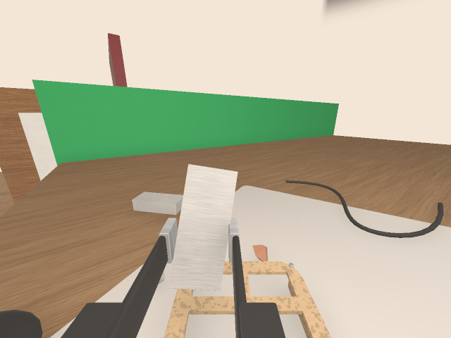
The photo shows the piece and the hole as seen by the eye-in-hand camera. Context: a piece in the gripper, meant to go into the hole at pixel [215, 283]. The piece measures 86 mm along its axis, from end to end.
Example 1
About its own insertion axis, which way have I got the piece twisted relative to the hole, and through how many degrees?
Counterclockwise, through 7 degrees.
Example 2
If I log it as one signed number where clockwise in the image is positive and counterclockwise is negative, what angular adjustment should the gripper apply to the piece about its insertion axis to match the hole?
7°
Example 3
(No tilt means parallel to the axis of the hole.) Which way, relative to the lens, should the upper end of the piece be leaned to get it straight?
Toward the lens
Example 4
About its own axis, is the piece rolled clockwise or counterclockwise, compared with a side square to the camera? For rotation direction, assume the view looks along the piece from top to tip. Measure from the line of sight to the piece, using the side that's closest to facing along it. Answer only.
Counterclockwise
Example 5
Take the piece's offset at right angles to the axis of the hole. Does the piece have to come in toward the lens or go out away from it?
out
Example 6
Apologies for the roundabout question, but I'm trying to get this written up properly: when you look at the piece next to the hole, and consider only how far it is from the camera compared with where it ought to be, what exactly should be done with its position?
Move it farther from the camera
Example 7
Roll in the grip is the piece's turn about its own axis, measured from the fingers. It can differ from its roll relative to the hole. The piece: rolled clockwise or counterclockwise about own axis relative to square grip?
Counterclockwise
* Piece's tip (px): [195, 280]
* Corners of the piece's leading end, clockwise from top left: [173, 270], [217, 273], [220, 291], [168, 288]
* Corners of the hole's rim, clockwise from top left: [196, 271], [235, 271], [237, 296], [191, 296]
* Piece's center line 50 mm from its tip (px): [205, 214]
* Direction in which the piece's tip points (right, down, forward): [-0.15, 0.99, -0.05]
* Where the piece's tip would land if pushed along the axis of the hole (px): [196, 299]
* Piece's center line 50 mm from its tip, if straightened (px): [191, 223]
